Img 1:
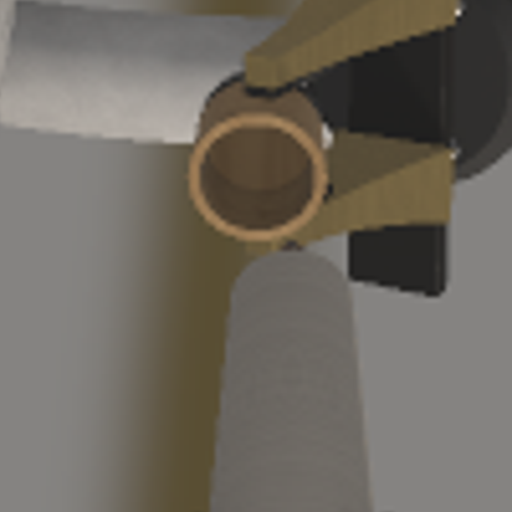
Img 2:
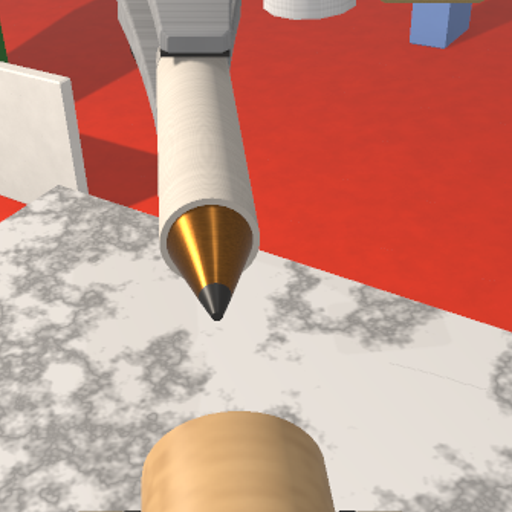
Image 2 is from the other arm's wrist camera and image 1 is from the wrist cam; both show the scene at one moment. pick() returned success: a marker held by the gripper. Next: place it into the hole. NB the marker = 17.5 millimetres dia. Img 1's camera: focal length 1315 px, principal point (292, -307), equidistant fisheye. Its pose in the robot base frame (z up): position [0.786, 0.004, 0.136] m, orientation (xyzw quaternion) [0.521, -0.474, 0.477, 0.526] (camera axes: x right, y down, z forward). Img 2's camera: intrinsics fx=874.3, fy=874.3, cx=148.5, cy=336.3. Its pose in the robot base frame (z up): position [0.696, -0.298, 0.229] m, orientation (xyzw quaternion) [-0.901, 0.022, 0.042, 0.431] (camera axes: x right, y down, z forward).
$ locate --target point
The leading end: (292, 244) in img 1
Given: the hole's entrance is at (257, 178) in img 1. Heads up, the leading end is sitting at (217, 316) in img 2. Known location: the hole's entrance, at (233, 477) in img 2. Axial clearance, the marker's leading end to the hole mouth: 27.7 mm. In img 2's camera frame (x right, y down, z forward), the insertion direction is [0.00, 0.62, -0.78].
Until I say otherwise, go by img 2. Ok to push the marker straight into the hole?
Not yet. Move the marker 6.2 mm further from the camera. Then guide it straight in.
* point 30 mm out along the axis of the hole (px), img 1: (252, 246)
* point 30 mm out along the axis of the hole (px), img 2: (219, 338)
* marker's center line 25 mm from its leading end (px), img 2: (208, 231)
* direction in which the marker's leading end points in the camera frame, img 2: [0.00, 0.62, -0.78]
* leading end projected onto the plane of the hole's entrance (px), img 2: (230, 445)
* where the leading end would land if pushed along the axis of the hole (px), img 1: (292, 182)
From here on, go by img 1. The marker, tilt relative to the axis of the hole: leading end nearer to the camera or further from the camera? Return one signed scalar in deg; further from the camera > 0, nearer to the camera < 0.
0
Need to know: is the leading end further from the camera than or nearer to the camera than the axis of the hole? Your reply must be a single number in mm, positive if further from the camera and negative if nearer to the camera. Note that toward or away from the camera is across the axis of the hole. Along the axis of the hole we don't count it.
0.5
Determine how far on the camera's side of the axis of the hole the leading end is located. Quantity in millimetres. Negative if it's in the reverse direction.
-0.5
